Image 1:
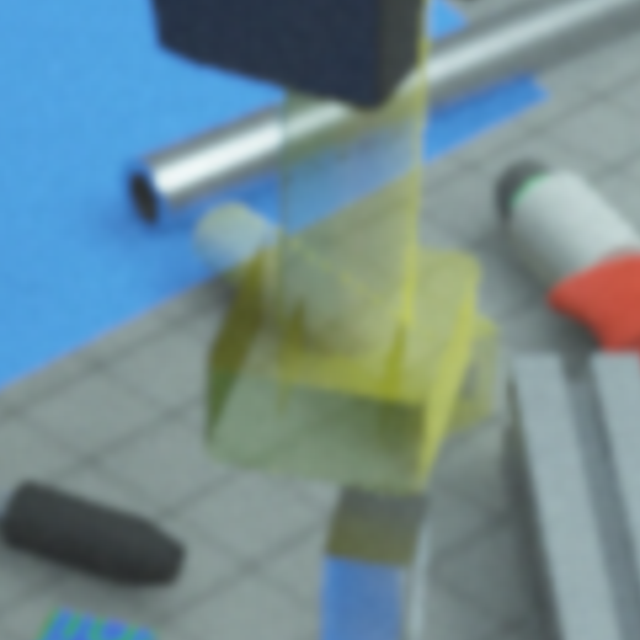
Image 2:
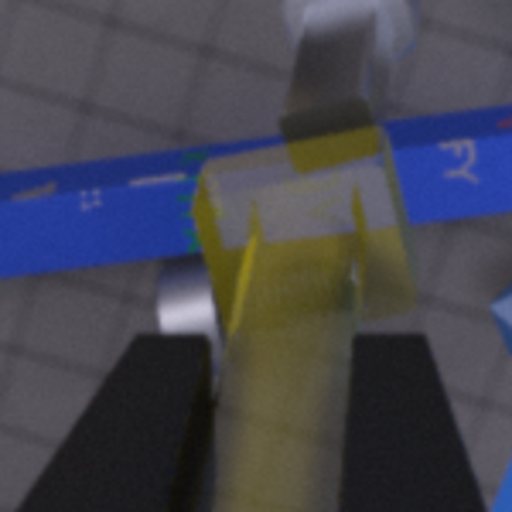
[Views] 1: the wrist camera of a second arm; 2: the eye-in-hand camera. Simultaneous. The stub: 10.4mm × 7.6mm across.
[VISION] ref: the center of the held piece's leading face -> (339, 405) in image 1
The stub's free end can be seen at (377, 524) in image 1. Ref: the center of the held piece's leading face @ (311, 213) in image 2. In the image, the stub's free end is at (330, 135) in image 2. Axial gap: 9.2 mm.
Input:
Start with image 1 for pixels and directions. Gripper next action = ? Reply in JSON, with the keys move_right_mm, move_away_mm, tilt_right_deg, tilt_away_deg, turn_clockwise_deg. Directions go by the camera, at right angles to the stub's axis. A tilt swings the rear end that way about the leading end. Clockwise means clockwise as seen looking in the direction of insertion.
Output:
{"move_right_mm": 3.5, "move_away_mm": -3.0, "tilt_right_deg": 0, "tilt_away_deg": 1, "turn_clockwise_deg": -4}
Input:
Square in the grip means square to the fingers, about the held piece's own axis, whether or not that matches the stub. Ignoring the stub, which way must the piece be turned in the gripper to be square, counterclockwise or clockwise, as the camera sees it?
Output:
It must be turned clockwise in the gripper.
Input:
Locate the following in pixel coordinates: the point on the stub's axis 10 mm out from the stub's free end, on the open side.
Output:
(383, 421)
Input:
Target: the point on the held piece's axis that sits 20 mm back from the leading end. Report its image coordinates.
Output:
(349, 180)
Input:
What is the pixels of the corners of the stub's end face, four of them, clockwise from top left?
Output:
(342, 480), (432, 492), (413, 570), (320, 557)
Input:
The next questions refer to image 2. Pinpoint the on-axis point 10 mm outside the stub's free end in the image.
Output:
(322, 179)
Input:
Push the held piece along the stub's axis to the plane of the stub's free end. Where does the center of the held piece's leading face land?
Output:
(318, 171)
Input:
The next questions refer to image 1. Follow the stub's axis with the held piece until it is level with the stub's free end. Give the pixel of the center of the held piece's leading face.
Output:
(335, 499)
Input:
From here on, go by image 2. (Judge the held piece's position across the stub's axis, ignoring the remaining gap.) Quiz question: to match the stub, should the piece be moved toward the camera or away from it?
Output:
Toward it
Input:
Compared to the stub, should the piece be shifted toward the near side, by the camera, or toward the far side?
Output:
Toward the near side, 4.6 mm.
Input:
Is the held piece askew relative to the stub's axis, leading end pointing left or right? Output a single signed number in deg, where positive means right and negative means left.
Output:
-1.0
